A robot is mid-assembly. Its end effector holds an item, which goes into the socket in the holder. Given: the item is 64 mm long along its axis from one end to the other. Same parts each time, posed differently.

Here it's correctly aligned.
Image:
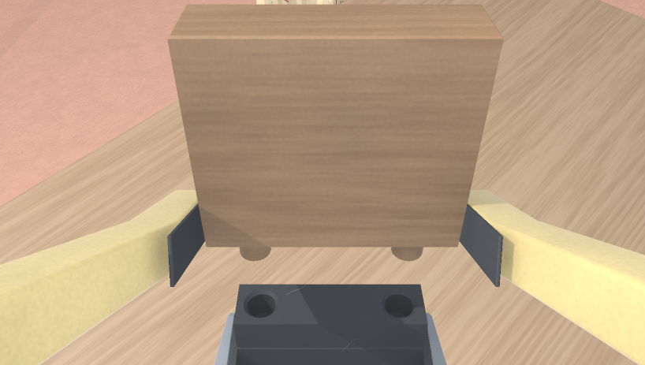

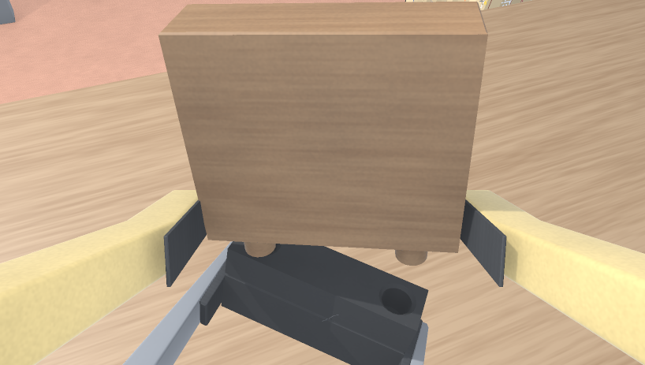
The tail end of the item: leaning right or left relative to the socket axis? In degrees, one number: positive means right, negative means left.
-14.7

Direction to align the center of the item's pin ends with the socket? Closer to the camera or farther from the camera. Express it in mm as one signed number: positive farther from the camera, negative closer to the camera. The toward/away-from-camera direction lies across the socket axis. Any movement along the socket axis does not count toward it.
0.0

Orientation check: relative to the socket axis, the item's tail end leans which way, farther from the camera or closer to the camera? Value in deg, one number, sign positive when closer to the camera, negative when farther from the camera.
-1.5

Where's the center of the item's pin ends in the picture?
[334, 251]

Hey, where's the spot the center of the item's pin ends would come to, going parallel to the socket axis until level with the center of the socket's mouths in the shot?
[328, 269]

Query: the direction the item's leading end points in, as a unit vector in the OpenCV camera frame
[0.05, 0.80, 0.59]

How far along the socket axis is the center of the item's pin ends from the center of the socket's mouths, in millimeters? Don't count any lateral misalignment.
7.5 mm

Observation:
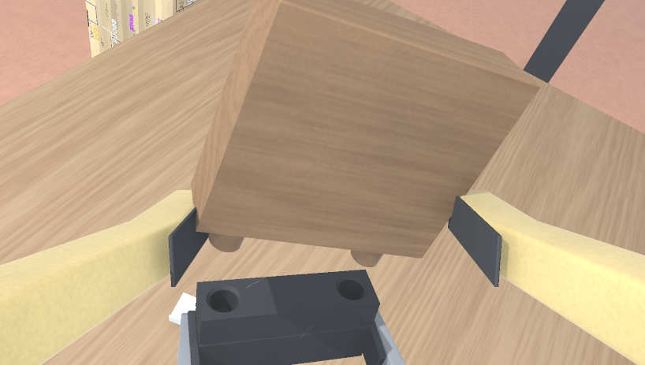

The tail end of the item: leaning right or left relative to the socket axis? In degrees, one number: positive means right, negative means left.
12.3

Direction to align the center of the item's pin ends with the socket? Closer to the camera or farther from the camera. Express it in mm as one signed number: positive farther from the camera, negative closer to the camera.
8.7

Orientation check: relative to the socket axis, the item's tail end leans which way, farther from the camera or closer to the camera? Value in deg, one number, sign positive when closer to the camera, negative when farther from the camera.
-3.8

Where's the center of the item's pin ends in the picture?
[297, 250]

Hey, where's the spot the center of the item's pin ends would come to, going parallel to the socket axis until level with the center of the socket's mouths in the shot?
[284, 315]

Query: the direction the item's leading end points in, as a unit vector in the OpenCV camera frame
[-0.38, 0.77, 0.51]

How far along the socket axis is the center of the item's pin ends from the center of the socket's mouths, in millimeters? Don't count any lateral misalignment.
26.5 mm
